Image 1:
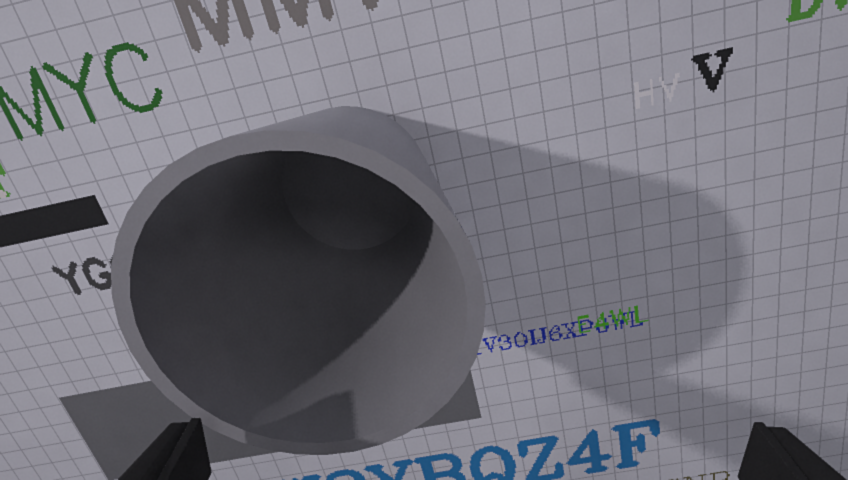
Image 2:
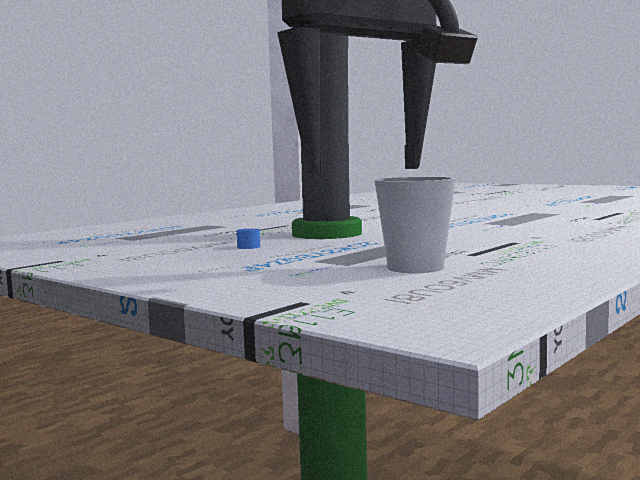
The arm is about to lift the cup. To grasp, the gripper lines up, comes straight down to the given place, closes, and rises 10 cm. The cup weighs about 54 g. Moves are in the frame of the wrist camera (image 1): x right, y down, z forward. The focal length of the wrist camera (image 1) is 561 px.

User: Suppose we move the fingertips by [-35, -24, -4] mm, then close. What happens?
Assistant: The fingers miss it, and close on air.

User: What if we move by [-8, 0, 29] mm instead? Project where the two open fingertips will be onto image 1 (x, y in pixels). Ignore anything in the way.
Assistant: [220, 402] and [646, 405]

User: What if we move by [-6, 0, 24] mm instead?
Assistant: [222, 408] and [663, 411]

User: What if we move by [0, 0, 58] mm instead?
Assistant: [280, 374] and [635, 376]

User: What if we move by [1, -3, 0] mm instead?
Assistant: [212, 430] and [748, 434]
